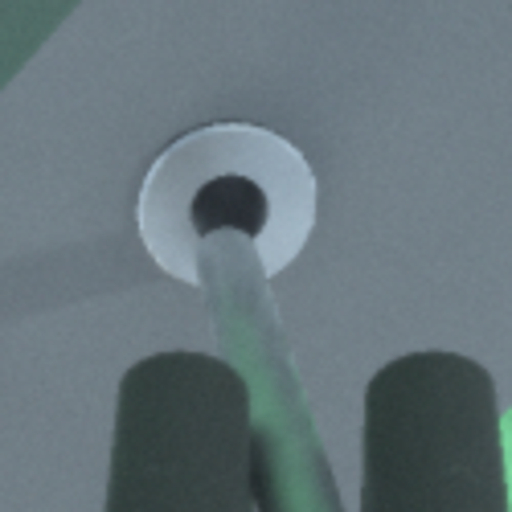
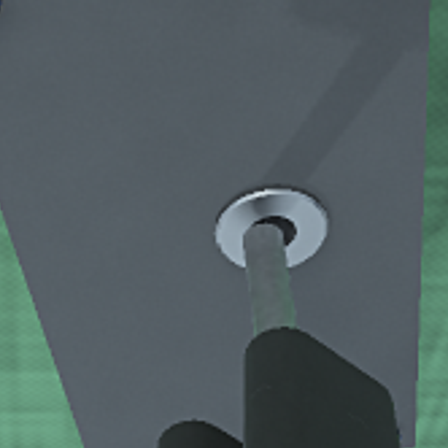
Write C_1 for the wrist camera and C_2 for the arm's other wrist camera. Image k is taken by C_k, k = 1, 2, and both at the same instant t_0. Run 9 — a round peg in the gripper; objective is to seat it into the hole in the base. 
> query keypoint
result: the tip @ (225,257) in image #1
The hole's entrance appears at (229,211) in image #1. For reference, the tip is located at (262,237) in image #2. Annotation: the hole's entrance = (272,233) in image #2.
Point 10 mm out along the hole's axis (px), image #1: (245,261)
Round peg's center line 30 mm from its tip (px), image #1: (279,440)
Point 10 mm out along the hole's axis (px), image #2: (280,287)
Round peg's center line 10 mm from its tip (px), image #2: (270,293)
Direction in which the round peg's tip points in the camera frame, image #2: [-0.10, -0.77, 0.63]
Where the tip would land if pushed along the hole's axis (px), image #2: (260,221)
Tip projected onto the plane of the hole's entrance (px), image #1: (221,242)

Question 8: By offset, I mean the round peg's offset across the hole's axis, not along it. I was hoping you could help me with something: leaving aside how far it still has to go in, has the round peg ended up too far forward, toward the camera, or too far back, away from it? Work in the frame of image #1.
back

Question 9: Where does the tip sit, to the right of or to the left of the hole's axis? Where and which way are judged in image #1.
Left
